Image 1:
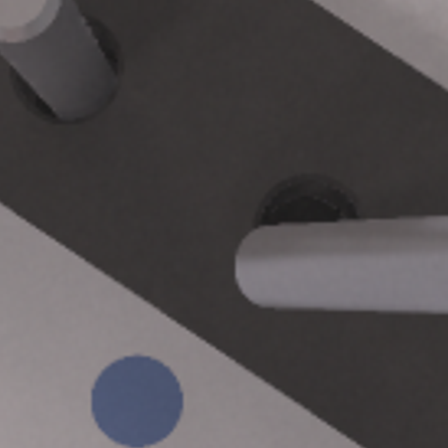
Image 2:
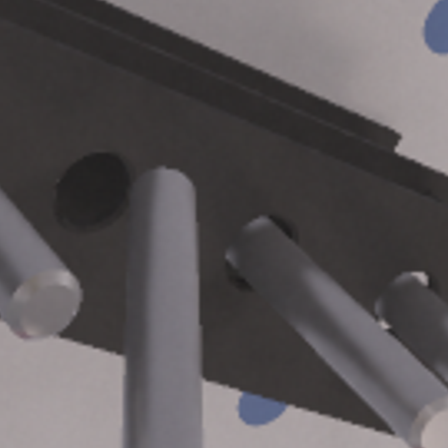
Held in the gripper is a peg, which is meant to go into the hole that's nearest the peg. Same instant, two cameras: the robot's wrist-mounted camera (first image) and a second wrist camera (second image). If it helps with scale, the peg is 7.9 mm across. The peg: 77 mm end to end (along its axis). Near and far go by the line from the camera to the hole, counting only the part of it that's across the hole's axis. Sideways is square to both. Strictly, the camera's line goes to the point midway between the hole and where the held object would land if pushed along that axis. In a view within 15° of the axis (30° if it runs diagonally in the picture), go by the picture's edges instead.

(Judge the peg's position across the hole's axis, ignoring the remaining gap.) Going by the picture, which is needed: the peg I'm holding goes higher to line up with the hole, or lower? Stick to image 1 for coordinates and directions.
higher

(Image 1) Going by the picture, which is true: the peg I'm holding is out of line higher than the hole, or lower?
lower

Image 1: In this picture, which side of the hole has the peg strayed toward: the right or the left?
It has strayed toward the left.

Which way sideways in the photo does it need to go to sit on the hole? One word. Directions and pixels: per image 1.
right

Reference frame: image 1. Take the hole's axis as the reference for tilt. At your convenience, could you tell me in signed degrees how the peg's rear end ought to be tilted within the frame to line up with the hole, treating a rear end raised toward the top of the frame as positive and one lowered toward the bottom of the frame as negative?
+2°

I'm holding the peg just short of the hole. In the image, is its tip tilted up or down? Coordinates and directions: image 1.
Up

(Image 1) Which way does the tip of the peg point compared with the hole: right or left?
Left

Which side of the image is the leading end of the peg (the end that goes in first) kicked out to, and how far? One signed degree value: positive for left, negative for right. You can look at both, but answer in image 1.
28°

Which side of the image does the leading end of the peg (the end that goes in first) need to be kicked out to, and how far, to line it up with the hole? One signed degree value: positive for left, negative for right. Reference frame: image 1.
-28°
